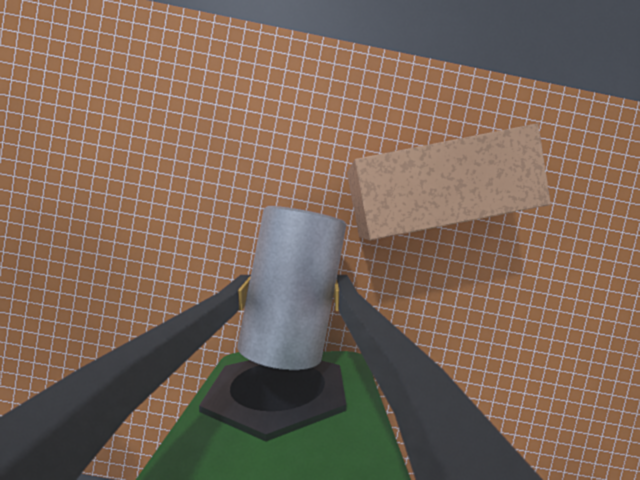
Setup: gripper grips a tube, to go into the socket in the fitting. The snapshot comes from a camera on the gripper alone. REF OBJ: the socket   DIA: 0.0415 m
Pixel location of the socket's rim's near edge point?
(278, 411)

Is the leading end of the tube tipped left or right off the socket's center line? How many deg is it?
11° left

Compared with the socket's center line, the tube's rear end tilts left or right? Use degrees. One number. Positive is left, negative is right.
-11

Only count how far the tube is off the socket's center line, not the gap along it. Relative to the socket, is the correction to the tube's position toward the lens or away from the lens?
Toward the lens

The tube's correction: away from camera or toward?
Toward the camera.

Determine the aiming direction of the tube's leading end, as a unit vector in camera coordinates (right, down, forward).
[-0.19, 0.98, -0.02]

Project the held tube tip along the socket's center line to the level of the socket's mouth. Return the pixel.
(280, 374)

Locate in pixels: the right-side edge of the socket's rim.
(324, 379)

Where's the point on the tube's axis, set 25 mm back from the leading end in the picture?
(290, 297)

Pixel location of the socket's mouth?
(278, 382)

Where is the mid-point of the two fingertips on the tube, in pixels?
(293, 283)

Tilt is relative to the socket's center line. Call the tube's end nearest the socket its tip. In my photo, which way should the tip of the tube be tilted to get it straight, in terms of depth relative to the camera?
Away from the camera

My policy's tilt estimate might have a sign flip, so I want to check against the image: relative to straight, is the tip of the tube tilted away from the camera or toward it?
The tip is tilted toward the camera.

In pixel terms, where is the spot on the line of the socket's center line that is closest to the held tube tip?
(278, 357)
